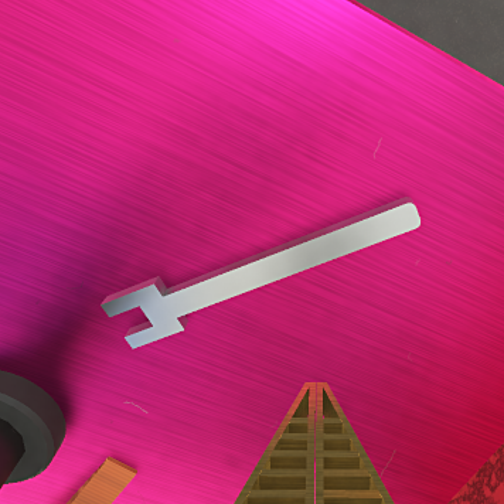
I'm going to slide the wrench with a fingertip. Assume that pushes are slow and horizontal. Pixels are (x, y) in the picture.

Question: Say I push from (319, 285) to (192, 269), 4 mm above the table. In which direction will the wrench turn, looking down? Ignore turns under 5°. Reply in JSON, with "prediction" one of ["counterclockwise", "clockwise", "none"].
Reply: {"prediction": "none"}
